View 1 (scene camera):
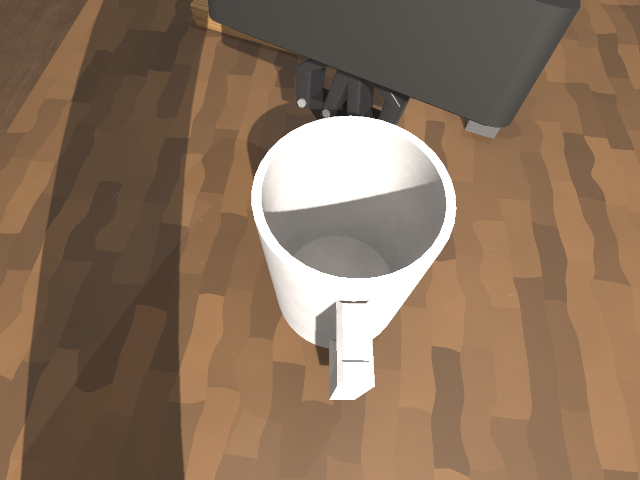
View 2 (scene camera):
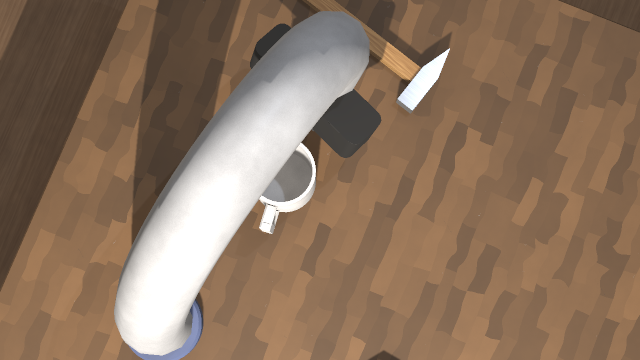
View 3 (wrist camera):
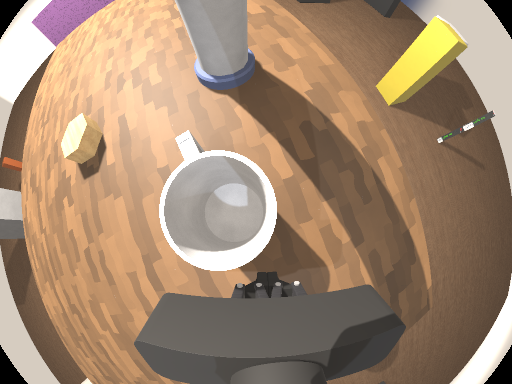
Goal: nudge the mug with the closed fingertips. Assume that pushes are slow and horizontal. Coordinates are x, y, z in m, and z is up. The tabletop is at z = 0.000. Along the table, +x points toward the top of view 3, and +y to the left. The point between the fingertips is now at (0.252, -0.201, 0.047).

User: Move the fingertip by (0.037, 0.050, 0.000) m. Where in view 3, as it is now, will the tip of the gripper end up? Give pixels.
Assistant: (210, 239)

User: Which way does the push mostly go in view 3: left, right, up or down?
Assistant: left

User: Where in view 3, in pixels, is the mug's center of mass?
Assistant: (224, 205)

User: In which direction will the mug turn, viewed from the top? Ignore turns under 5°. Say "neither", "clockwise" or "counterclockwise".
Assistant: clockwise
